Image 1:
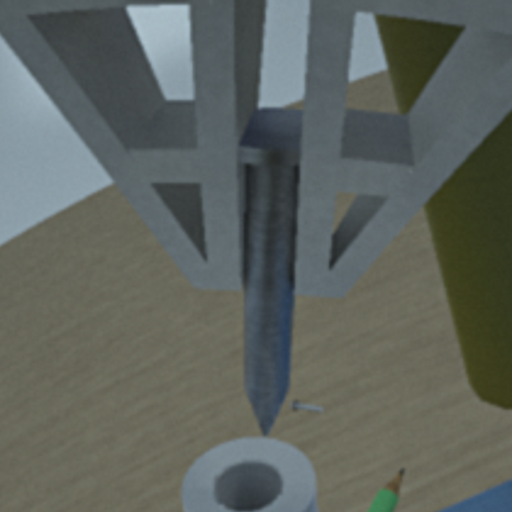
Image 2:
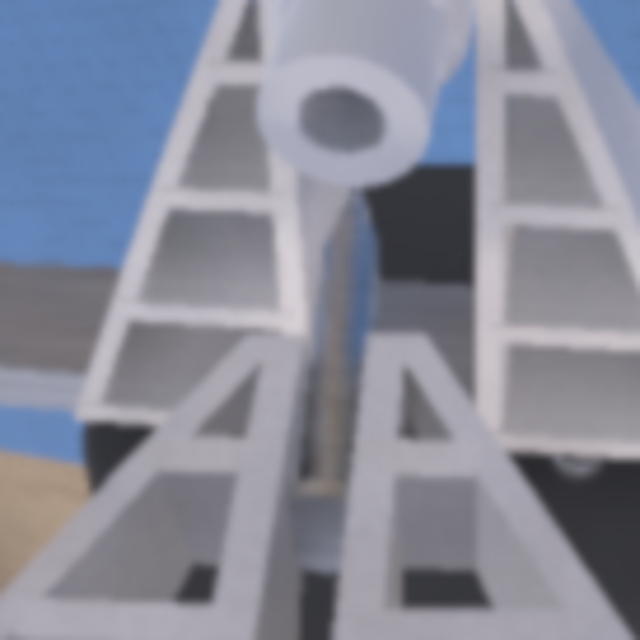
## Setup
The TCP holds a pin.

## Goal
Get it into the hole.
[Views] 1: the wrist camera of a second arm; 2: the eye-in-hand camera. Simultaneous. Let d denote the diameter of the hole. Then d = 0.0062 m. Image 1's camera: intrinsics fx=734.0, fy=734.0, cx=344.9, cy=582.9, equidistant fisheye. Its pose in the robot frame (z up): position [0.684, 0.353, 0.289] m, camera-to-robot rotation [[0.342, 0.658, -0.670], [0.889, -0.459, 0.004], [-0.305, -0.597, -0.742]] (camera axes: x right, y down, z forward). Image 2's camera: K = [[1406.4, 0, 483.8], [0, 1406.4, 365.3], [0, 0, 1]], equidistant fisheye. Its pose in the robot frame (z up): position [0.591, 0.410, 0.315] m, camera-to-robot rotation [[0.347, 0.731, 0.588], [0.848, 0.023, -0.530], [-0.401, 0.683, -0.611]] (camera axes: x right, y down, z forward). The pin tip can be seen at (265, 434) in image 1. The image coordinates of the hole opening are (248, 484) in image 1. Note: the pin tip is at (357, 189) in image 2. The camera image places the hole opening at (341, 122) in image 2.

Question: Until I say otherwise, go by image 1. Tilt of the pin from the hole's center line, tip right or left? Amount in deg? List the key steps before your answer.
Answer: Tip at (265, 434)
20 mm back along its center line: (272, 218)
If it were straight, that would be at (240, 218)
The difference has a component of 31.6 px right
At about 15.33 px/mm, that's 31.6 / 15.33 = 2.1 mm
Its rear end leans asin(2.1 / 20) = 6° that way, so its tip points left
=> 6° left
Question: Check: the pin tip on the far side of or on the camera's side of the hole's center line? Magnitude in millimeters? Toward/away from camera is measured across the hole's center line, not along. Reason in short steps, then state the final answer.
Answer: Image 1: tip at (265, 434), hole at (248, 484)
Image 2: tip at (357, 189), hole at (341, 122)
Let g be the gap along the axis, d the offset away from image 1's camera, and s the offset to the right in image 1
s ≈ 2.1 mm
In image 1 it looks 3.9 mm out along the axis: 0.68 g + 0.73 d - 0.02 s = 3.9
In image 2 it looks 4.0 mm out along the axis: 0.69 g - 0.64 d - 0.33 s = 4.0
Solving: g = 6.3 mm, d = -0.5 mm
=> 0.5 mm to the camera's side
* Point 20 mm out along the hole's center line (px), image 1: (218, 296)
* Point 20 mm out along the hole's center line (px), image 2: (282, 345)
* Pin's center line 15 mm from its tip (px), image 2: (340, 367)
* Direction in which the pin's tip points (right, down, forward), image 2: [0.01, -0.79, 0.62]
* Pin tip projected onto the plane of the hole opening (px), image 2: (372, 126)
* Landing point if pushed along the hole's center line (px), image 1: (272, 485)
